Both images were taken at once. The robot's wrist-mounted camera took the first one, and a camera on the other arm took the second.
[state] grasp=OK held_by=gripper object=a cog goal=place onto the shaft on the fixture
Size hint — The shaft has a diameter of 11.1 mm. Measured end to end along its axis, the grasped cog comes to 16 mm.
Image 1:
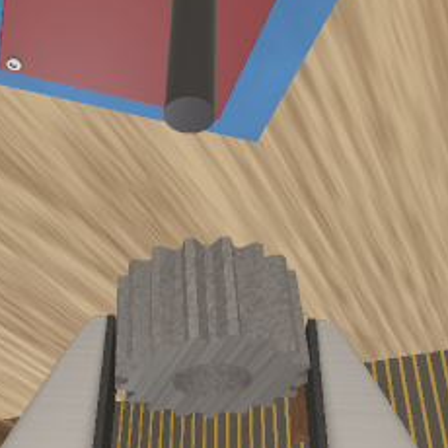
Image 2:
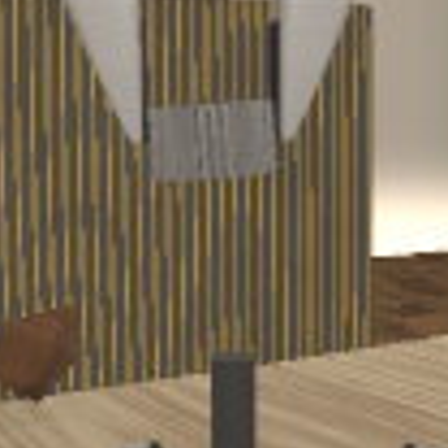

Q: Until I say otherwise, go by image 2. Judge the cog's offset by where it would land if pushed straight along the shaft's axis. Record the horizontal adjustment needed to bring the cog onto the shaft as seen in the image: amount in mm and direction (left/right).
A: 3.8 mm right
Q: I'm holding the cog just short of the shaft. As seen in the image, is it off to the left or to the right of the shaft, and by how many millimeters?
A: To the left, 3.8 mm
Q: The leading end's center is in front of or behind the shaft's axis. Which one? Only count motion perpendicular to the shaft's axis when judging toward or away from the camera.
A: in front
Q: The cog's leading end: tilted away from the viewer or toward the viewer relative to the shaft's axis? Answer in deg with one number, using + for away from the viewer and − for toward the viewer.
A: 1
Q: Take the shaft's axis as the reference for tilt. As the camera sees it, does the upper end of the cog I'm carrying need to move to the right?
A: Yes
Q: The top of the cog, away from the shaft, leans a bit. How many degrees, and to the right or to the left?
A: 4° to the left
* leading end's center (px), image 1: [206, 288]
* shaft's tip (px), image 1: [189, 115]
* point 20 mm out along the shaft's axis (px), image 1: [186, 189]
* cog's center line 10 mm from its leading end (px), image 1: [210, 343]
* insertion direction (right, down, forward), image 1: [0.04, -0.79, 0.61]
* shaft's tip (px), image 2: [232, 356]
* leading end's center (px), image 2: [214, 174]
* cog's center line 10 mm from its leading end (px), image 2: [211, 131]
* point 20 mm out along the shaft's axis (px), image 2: [231, 275]
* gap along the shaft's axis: 44.6 mm
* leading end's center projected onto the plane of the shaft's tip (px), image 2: [216, 361]
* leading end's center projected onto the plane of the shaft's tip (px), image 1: [209, 99]
